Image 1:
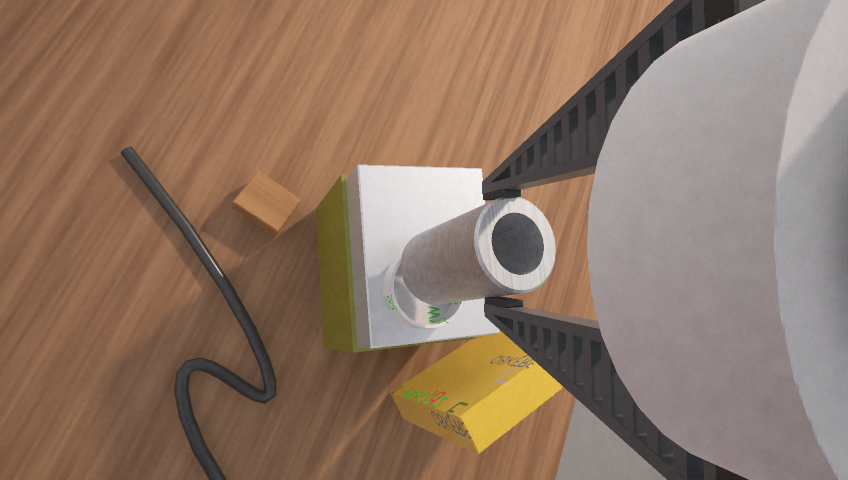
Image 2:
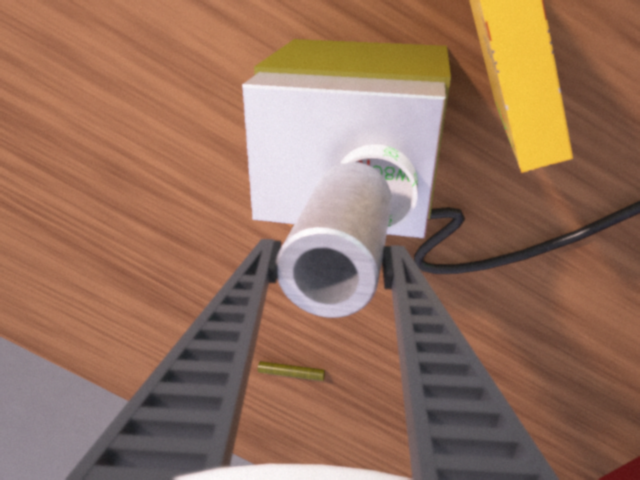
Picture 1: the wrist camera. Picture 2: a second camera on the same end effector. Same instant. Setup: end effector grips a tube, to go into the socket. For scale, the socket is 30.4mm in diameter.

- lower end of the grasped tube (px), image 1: (434, 267)
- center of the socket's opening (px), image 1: (429, 286)
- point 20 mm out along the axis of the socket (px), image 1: (450, 281)
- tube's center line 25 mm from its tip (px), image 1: (466, 258)
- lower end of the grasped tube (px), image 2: (353, 199)
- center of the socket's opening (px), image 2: (373, 194)
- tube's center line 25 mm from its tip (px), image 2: (342, 228)
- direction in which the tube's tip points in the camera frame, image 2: [0.20, -0.46, 0.86]
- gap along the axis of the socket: 6 mm
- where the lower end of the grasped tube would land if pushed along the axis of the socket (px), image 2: (355, 192)
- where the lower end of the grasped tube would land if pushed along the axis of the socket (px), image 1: (429, 268)

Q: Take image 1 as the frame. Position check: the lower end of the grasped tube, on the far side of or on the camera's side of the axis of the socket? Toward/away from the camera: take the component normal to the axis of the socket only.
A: far side

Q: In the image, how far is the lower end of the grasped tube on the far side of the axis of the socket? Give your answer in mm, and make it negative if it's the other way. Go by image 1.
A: +2

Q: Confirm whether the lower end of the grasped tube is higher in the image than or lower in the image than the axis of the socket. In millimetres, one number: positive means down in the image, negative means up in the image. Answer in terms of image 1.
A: -7

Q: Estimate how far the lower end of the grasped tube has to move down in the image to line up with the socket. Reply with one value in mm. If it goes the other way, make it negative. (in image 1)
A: +7

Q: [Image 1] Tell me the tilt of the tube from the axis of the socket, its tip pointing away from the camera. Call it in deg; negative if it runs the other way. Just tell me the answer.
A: -4

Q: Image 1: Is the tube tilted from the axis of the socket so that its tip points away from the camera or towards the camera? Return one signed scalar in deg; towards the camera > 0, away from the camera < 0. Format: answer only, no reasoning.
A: +4
